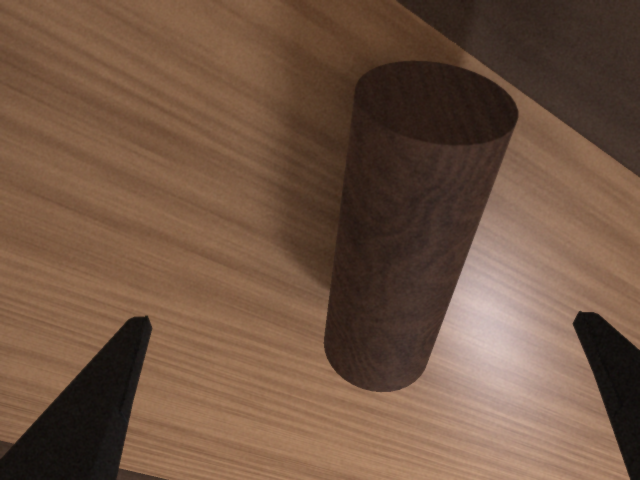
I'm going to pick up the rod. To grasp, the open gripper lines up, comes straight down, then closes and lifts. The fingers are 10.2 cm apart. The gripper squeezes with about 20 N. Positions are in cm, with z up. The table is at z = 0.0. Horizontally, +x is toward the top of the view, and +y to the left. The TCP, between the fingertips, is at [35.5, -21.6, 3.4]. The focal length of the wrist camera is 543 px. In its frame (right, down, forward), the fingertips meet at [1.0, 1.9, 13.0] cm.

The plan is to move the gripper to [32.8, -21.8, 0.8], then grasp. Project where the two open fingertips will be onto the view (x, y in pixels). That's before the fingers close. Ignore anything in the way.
[196, 309] and [526, 305]

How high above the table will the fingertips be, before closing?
0.8 cm

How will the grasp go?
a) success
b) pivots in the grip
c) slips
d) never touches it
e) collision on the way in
a
